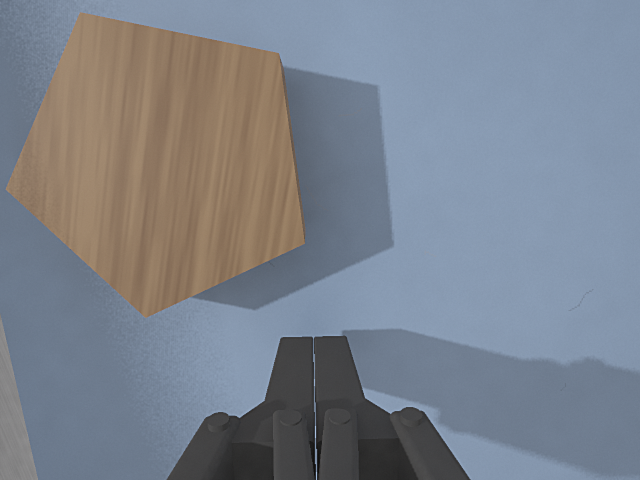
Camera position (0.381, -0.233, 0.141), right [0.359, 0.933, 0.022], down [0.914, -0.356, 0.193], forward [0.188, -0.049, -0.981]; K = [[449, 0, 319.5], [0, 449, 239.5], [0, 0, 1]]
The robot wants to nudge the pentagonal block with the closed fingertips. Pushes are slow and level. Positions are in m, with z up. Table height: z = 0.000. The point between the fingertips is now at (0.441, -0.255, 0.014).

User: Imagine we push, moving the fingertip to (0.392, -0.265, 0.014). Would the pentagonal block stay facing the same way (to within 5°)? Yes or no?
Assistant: Yes

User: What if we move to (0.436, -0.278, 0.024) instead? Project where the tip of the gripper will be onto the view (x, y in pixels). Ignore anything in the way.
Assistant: (230, 393)

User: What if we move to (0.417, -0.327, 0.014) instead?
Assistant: (62, 378)

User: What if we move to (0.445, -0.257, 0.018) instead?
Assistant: (310, 385)

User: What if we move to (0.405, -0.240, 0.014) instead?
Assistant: (318, 237)

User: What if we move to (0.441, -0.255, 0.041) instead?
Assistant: (315, 413)
